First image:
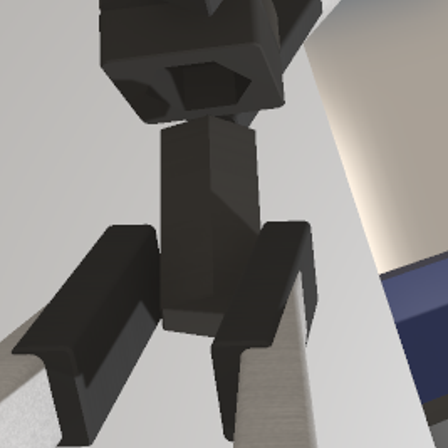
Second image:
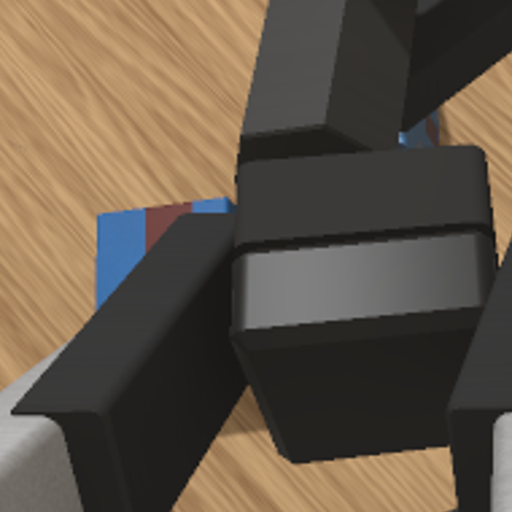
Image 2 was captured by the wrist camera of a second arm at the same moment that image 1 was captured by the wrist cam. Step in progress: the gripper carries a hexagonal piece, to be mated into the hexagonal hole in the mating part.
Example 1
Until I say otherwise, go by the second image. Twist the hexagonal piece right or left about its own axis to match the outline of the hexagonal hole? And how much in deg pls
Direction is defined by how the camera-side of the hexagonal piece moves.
Left, 15°
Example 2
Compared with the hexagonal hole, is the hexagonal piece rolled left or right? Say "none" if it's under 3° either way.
Right
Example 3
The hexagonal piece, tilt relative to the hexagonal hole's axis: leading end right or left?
Left
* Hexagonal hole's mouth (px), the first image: (198, 87)
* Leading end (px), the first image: (208, 142)
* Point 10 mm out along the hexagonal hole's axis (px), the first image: (201, 131)
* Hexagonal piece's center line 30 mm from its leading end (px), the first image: (212, 273)
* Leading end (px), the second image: (314, 175)
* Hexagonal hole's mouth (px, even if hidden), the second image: (378, 226)
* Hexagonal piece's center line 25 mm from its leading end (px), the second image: (340, 25)
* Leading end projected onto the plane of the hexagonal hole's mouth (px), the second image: (314, 234)
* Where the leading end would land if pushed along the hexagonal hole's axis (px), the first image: (206, 104)
